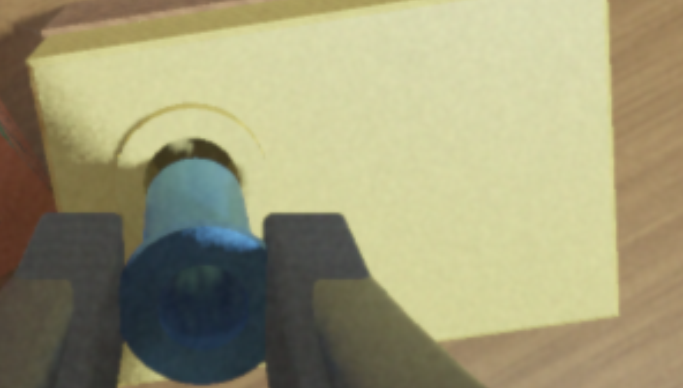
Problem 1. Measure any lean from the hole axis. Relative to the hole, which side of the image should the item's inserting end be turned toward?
Right
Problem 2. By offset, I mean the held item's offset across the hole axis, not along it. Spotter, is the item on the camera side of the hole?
No
